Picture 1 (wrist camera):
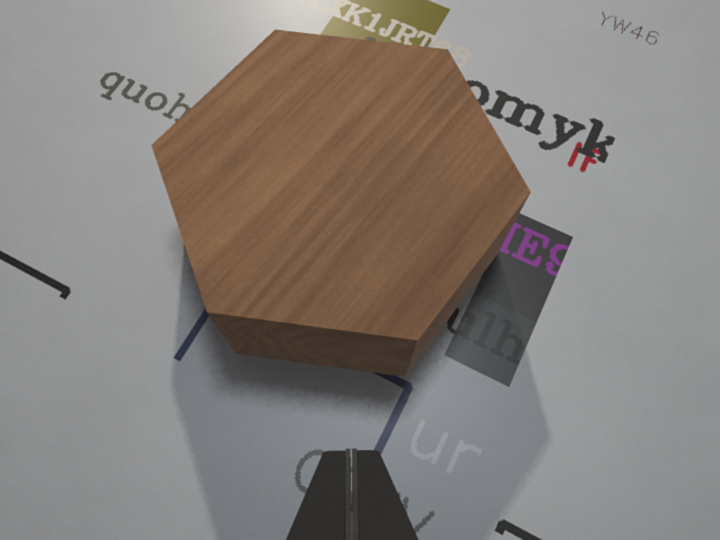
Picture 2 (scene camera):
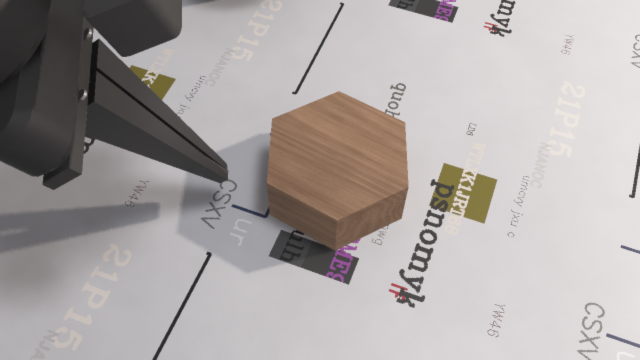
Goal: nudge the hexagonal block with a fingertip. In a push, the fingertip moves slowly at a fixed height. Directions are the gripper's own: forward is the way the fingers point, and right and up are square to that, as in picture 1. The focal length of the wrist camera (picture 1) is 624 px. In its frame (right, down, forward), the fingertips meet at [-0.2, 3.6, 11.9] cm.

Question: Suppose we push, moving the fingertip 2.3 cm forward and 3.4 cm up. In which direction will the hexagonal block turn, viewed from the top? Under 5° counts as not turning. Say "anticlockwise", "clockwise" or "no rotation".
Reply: no rotation
